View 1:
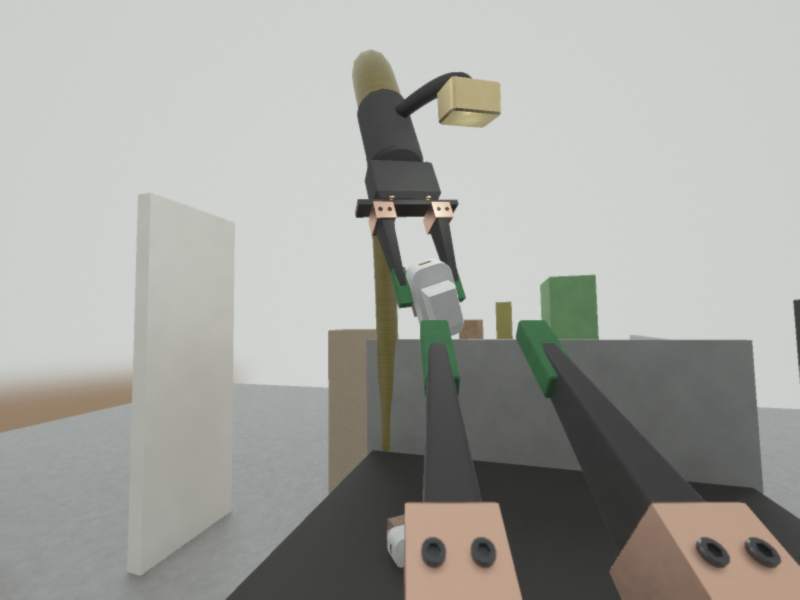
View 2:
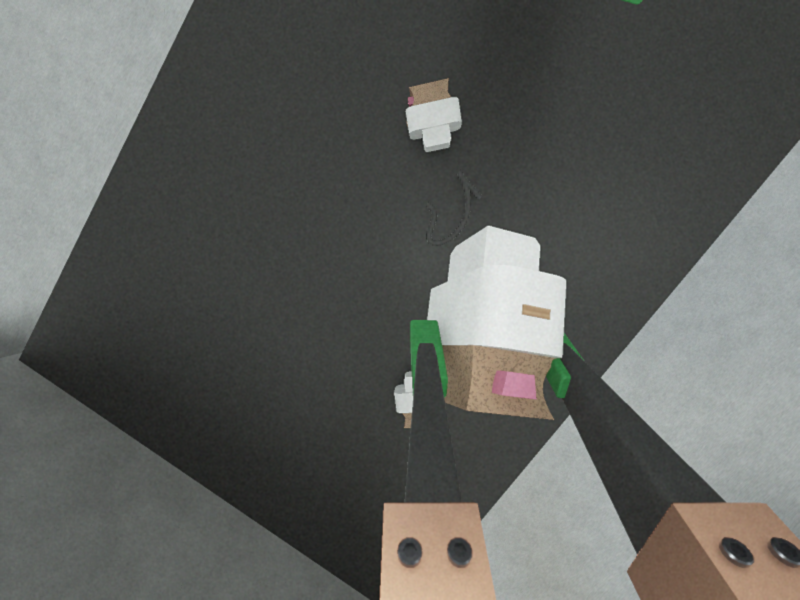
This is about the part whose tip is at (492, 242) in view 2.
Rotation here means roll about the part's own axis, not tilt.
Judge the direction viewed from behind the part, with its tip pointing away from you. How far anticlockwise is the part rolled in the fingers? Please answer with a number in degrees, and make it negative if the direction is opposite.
-16
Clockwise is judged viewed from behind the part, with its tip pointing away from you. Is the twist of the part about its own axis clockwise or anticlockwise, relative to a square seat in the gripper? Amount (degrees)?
16° clockwise
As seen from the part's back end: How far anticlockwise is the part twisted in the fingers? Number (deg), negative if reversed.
-16
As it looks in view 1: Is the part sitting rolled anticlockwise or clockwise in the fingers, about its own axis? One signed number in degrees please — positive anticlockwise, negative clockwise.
16
